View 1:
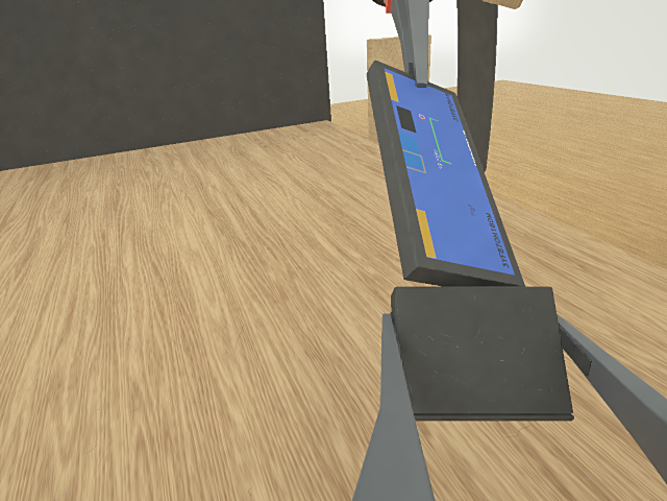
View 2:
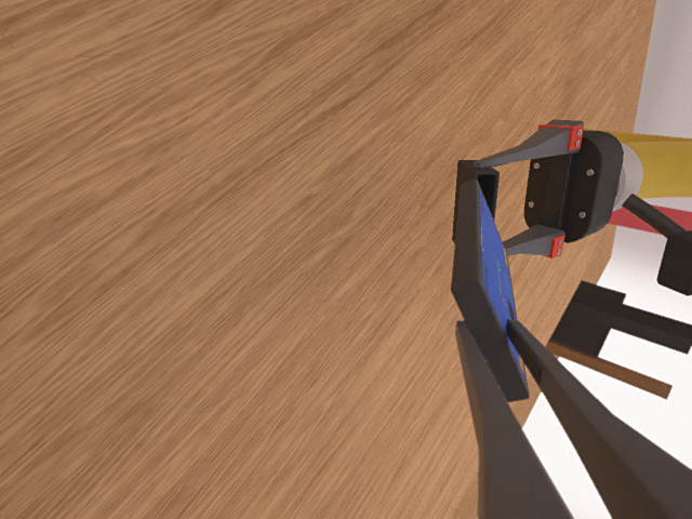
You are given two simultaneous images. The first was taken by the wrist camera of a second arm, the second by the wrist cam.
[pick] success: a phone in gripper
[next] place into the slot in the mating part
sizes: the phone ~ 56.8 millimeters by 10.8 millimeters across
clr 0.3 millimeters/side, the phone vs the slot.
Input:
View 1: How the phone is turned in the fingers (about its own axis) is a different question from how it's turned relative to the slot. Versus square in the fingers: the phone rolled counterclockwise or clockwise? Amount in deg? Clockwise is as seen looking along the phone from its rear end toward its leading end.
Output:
counterclockwise, 27°
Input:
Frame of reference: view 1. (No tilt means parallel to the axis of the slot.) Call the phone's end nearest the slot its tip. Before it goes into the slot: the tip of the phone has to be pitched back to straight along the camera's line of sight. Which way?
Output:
Away from the lens
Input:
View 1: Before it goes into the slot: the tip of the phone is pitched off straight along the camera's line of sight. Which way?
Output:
Toward the lens
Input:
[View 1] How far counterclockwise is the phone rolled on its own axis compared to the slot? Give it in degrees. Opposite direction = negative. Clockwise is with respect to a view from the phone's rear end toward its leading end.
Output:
26
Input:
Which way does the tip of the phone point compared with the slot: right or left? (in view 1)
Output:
Right
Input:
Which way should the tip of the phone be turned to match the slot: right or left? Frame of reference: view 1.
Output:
Left
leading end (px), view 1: (467, 283)
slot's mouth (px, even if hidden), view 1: (468, 291)
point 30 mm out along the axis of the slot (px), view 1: (461, 223)
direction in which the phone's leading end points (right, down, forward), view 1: [0.08, 0.84, -0.54]
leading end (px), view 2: (484, 220)
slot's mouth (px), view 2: (482, 219)
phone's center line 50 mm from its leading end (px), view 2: (486, 254)
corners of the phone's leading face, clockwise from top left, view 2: (459, 184), (476, 177), (508, 255), (491, 260)
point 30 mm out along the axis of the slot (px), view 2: (496, 233)
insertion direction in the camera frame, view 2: [0.00, -0.36, 0.93]
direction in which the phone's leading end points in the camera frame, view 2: [0.23, -0.43, 0.87]
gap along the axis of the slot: 3 mm
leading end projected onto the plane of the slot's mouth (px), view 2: (483, 219)
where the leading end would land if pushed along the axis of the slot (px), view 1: (468, 291)
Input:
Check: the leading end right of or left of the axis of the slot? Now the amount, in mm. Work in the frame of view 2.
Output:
0 mm
